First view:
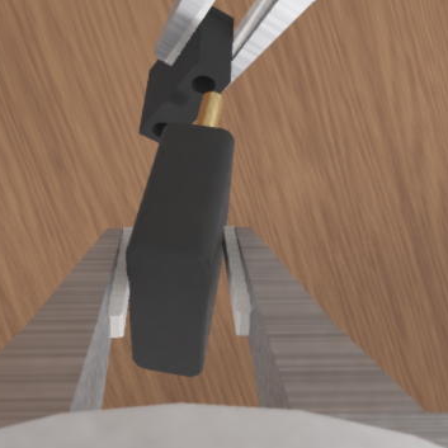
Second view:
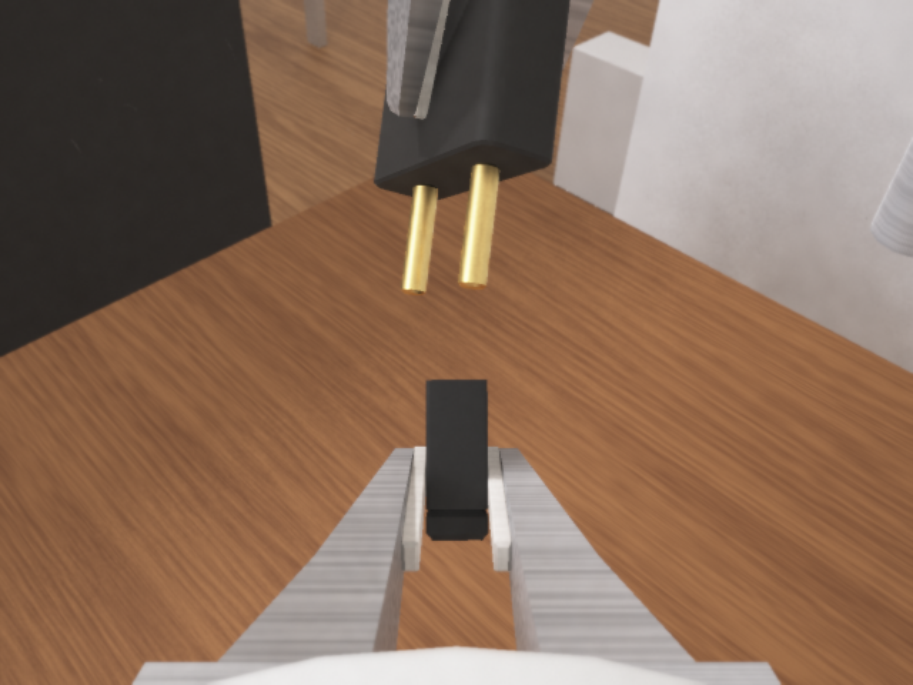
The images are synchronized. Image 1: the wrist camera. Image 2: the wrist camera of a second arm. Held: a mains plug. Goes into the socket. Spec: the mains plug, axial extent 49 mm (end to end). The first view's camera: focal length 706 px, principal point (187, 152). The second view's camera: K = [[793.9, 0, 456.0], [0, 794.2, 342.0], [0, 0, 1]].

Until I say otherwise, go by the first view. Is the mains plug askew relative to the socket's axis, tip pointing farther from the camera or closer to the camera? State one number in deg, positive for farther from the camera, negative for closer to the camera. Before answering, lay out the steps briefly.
If it were straight, the mains plug would be seen about 46° from end-on
It's seen about 43° from end-on
Its rear end leans 46 - 43 = 3° closer to the camera, so its tip points farther from the camera
Answer: 3
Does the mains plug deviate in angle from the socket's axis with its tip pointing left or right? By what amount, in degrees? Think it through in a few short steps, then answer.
Tip at (211, 131)
30 mm back along its center line: (186, 235)
If it were straight, that would be at (202, 243)
The difference has a component of 16.5 px left
At about 5.2 px/mm, that's 16.5 / 5.2 = 3.2 mm
Its rear end leans asin(3.2 / 30) = 6° that way, so its tip points right
Answer: right, 6°
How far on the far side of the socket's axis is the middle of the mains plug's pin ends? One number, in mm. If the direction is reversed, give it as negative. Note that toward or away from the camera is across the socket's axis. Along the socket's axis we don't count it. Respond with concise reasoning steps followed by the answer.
The first view: tip at (211, 131), socket at (182, 108)
The second view: tip at (440, 291), socket at (455, 381)
Let g be the gap along the axis, d the offset away from the first view's camera, and s the offset to the right in the first view
s ≈ 7.1 mm
In the first view it looks 4.3 mm out along the axis: 0.7 g + 0.71 d - 0.02 s = 4.3
In the second view it looks 14.7 mm out along the axis: 1.0 g - 0.02 d + 0.01 s = 14.7
Solving: g = 14.5 mm, d = -8.0 mm
Answer: -8.0
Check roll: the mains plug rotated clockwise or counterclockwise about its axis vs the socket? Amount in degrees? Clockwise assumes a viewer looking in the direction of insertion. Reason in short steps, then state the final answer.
Across its tip, its midline runs from (201, 129) to (220, 132)
Matched to the socket, that would run from (203, 126) to (218, 135)
So it's rolled about 31° counterclockwise
Answer: counterclockwise, 31°
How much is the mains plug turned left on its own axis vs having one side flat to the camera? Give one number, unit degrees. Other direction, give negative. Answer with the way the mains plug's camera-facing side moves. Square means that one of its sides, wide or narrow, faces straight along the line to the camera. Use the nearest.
7
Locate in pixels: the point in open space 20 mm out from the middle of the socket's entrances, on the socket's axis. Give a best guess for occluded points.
(175, 170)
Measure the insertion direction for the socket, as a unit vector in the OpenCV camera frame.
[0.08, -0.74, 0.67]
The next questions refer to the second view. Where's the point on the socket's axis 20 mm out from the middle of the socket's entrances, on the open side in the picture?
(455, 267)
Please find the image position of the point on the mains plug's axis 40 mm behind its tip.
(469, 52)
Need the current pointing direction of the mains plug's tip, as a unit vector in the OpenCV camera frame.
[-0.12, 0.99, -0.07]
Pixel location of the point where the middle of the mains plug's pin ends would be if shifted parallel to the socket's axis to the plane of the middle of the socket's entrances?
(440, 380)
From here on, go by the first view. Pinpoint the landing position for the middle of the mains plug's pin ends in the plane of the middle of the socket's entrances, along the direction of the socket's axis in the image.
(214, 86)
